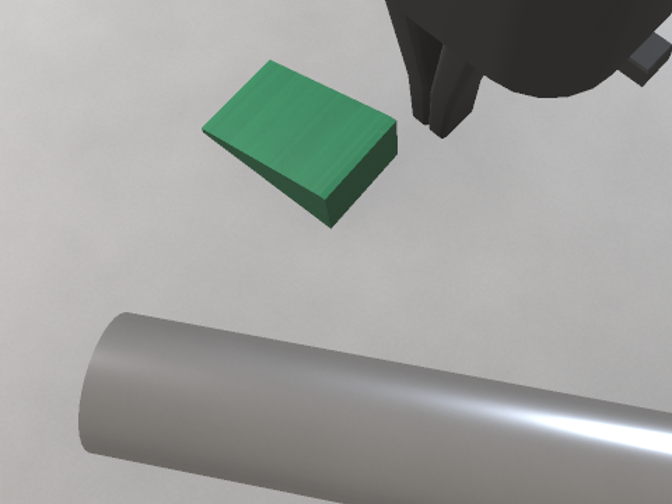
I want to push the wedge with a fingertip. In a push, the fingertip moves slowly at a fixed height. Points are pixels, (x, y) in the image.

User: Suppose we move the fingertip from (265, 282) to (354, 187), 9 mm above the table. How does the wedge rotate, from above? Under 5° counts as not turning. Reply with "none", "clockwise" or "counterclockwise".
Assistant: counterclockwise
